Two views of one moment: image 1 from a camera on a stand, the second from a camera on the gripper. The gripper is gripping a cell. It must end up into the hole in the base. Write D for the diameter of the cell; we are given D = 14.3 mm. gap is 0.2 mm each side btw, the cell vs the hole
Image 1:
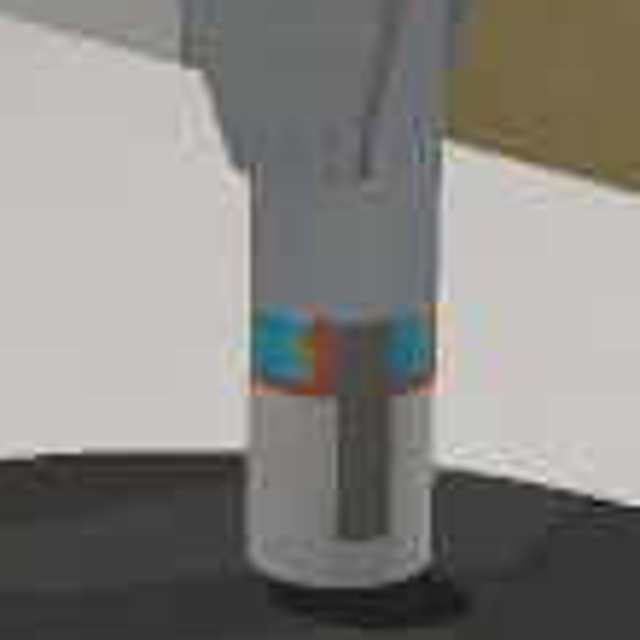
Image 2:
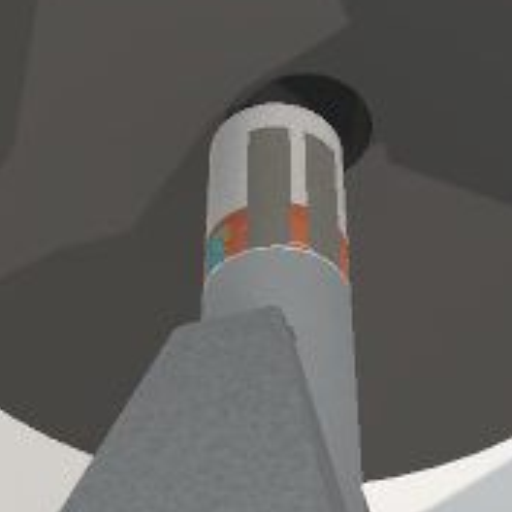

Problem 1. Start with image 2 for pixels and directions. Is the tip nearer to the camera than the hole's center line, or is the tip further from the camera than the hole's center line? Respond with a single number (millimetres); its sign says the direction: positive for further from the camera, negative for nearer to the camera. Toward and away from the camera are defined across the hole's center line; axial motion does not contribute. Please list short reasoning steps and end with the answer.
Image 2: tip at [275, 154], hole at [304, 130]
Image 1: tip at [338, 558], hole at [377, 599]
Let g be the gap along the axis, d the offset away from image 2's camera, and s the offset to the right in image 2
s ≈ -3.2 mm
In image 2 it looks 2.4 mm out along the axis: 0.6 g + 0.8 d + 0.02 s = 2.4
In image 1 it looks 3.1 mm out along the axis: 0.94 g - 0.28 d - 0.17 s = 3.1
Solving: g = 3.0 mm, d = 0.9 mm
Answer: 0.9
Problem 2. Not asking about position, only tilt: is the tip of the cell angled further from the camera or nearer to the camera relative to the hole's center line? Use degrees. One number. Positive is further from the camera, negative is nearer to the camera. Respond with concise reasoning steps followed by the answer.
If it were straight, the cell would be seen about 38° from end-on
It's seen about 40° from end-on
Its back end leans 40 - 38 = 2° further from the camera, so its tip points nearer to the camera
Answer: -2
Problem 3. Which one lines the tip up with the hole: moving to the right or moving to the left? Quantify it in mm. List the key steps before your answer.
Tip at [275, 154], hole at [304, 130]
Gap along the axis ≈ 2.9 mm
Pushed straight in, it lands at [275, 137]
Its miss has a component of 28.9 px to the left
Scale that way ≈ 9.08 px/mm
Offset = 28.9 / 9.08 = 3.2 mm
Answer: Right, 3.2 mm
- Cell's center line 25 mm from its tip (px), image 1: [344, 249]
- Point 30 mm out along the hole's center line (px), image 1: [393, 223]
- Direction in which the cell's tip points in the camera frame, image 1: [-0.02, 0.93, 0.37]
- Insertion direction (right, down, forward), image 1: [-0.04, 0.94, 0.33]
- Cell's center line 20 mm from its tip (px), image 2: [276, 287]
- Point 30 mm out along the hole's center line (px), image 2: [309, 327]
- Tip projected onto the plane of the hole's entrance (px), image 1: [337, 594]
